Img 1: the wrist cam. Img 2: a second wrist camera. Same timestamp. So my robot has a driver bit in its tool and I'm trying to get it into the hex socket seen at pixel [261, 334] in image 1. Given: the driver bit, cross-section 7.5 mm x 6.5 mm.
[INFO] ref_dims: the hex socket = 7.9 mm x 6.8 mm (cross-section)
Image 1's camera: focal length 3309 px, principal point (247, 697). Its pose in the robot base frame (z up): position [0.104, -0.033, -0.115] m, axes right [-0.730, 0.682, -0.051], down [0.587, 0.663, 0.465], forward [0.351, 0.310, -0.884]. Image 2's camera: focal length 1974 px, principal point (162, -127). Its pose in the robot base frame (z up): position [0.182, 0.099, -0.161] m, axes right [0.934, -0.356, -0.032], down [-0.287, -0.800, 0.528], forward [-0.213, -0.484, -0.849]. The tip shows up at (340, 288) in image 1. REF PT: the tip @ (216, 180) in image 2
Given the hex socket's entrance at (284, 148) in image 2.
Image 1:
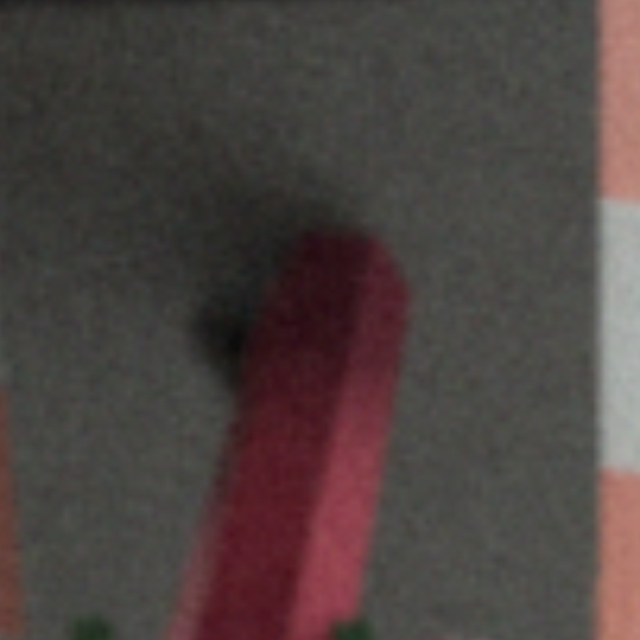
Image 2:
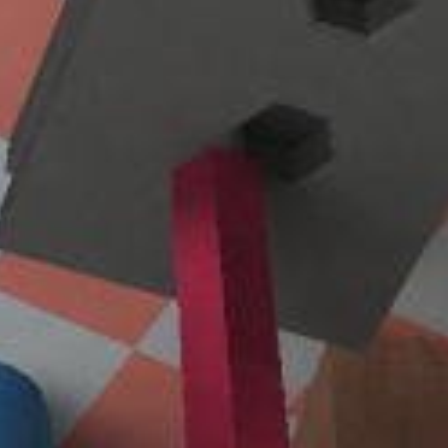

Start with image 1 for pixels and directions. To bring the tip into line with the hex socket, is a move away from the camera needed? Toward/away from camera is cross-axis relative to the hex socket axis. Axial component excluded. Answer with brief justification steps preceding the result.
Image 1: tip at (340, 288), hex socket at (261, 334)
Image 2: tip at (216, 180), hex socket at (284, 148)
Let g be the gap along the axis, d the offset away from image 1's camera, and s the offset to the right in image 1
s ≈ 3.8 mm
In image 1 it looks -2.8 mm out along the axis: 0.37 g + 0.93 d - 0.03 s = -2.8
In image 2 it looks 2.3 mm out along the axis: 0.64 g - 0.66 d - 0.39 s = 2.3
Solving: g = 2.1 mm, d = -3.7 mm
Final answer: Yes
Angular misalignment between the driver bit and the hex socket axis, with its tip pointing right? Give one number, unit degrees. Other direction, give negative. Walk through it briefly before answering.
Tip at (340, 288)
30 mm back along its center line: (279, 549)
If it were straight, that would be at (322, 539)
The difference has a component of 42.2 px left
At about 23.24 px/mm, that's 42.2 / 23.24 = 1.8 mm
Its rear end leans asin(1.8 / 30) = 3° that way, so its tip points right
Final answer: 3
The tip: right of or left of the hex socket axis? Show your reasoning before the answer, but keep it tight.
Tip at (340, 288), hex socket at (261, 334)
Gap along the axis ≈ 2.0 mm
Pushed straight in, it lands at (341, 274)
Its miss has a component of 73.5 px right
Scale that way ≈ 19.31 px/mm
Offset = 73.5 / 19.31 = 3.8 mm
Final answer: Right
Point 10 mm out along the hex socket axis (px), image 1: (252, 409)
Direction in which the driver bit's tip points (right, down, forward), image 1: [0.11, -0.48, 0.87]
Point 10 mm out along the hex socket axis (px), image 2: (287, 239)
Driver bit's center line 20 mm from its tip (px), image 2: (233, 382)
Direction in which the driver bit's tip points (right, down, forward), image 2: [-0.03, -0.53, 0.85]
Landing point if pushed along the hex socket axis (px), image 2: (216, 163)
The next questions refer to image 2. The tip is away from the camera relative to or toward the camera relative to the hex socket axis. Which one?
Away
